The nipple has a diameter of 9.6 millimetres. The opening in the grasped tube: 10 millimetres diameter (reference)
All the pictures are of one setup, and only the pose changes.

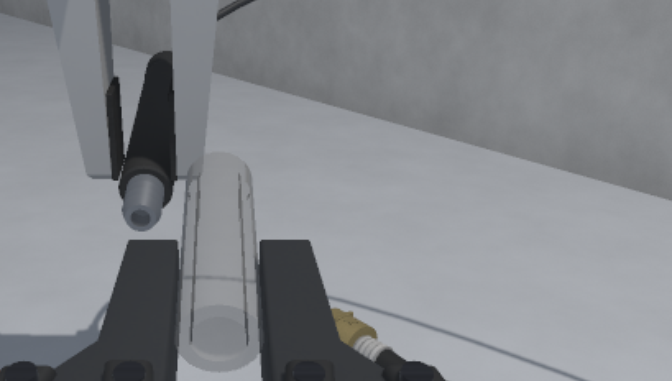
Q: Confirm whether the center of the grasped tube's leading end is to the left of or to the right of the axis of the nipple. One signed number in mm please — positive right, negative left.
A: 17.2
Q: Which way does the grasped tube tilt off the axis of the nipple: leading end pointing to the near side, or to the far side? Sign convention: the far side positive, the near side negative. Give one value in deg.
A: 0
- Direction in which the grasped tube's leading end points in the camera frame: [0.00, -0.58, 0.81]

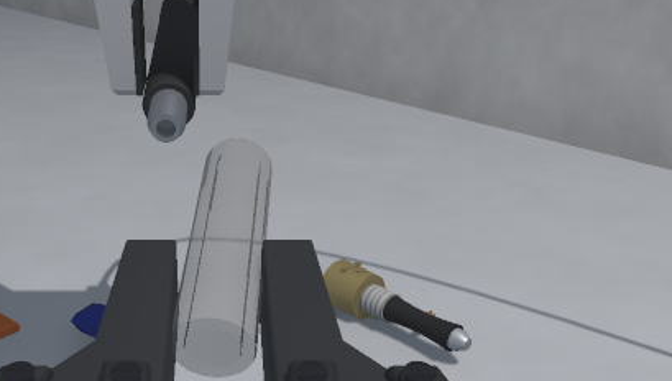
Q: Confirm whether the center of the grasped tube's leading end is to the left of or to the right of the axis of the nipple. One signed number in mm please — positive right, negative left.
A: 17.3
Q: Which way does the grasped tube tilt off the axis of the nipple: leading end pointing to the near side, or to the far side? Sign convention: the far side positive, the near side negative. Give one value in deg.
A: -7
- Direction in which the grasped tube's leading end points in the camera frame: [0.10, -0.66, 0.74]

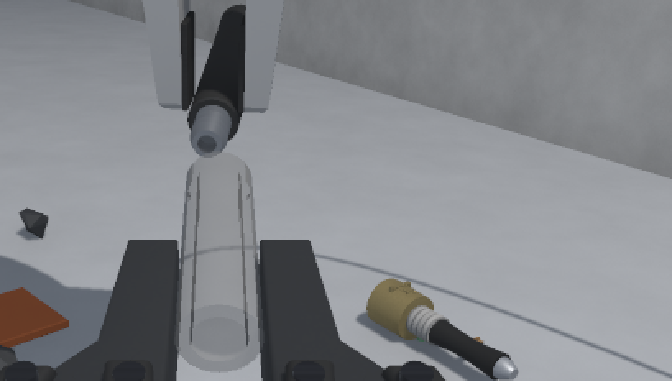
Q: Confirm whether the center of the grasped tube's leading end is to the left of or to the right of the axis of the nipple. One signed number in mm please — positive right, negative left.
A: 4.9
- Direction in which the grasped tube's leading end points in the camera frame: [0.00, -0.58, 0.81]

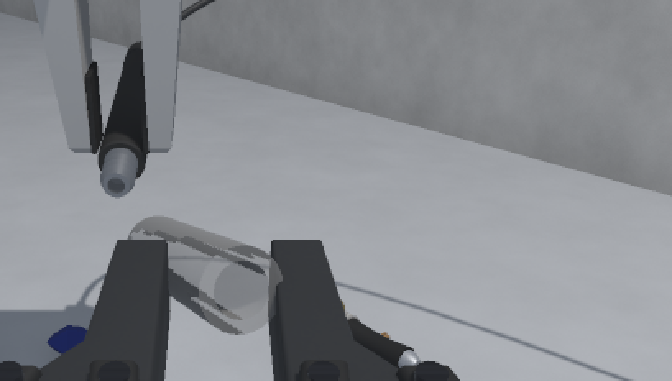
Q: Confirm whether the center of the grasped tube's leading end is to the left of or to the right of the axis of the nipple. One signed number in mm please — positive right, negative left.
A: 12.7
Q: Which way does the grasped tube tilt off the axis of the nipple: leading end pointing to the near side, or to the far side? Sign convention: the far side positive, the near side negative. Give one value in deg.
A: 30
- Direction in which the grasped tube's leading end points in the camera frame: [-0.33, -0.15, 0.93]

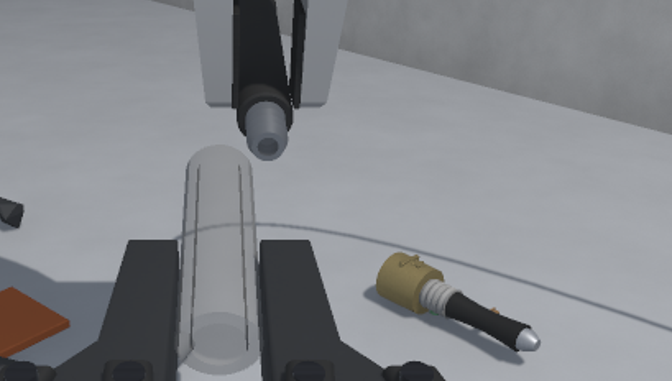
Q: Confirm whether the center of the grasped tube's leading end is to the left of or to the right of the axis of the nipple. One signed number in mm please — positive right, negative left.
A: -11.3
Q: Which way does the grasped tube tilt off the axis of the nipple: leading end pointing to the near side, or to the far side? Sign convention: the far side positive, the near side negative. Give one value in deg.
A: 0
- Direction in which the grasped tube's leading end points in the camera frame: [0.00, -0.63, 0.78]

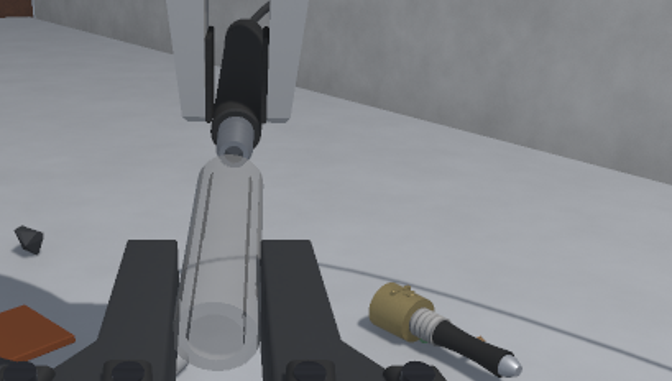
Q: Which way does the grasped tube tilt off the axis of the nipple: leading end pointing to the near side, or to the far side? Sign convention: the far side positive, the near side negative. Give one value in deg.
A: 0
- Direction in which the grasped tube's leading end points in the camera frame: [0.06, -0.56, 0.82]

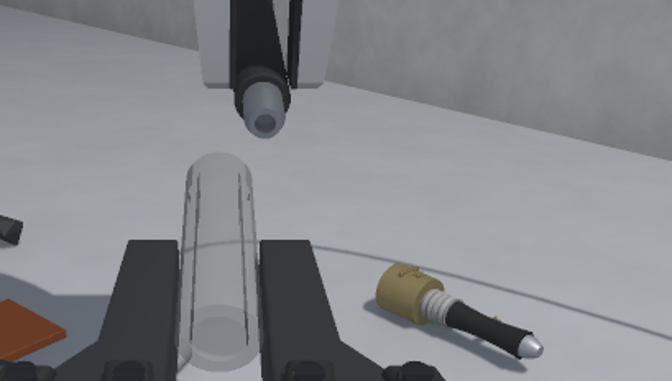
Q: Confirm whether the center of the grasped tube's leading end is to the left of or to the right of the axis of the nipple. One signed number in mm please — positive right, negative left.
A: -11.2
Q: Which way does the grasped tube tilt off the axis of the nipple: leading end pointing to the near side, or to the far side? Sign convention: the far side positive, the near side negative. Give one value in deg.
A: 0
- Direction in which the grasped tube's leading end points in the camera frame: [0.00, -0.58, 0.82]

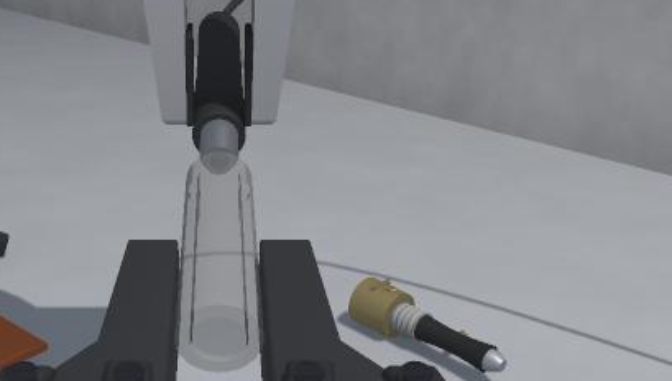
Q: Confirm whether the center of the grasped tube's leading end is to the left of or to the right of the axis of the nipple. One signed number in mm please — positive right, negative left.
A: 0.0
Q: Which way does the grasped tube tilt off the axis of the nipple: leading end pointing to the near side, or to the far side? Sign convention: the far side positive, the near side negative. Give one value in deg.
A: 0
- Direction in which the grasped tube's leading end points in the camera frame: [0.00, -0.58, 0.81]
